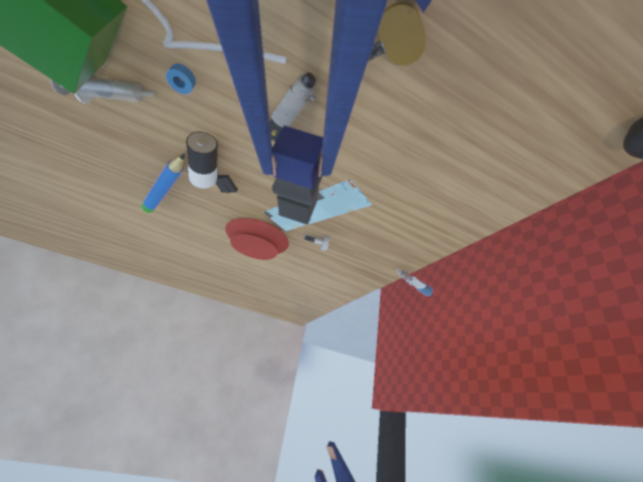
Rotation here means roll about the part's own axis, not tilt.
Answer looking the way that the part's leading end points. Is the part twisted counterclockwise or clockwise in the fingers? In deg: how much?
20.2° clockwise

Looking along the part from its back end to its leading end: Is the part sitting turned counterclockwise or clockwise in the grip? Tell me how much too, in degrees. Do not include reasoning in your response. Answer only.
20.2° clockwise
